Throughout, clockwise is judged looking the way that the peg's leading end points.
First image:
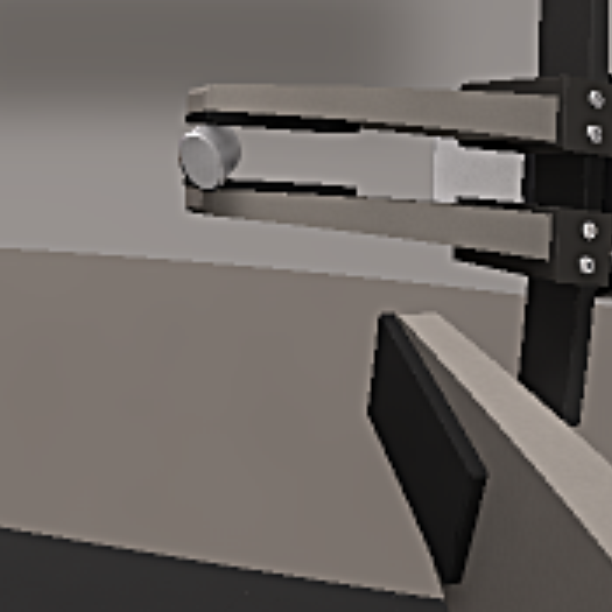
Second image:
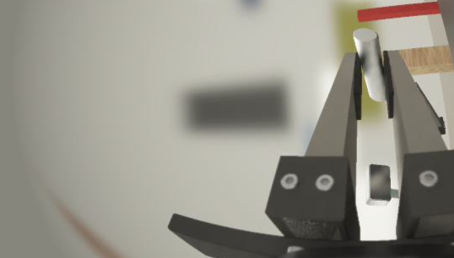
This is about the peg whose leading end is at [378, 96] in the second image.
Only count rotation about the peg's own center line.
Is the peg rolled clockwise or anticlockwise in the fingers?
Clockwise
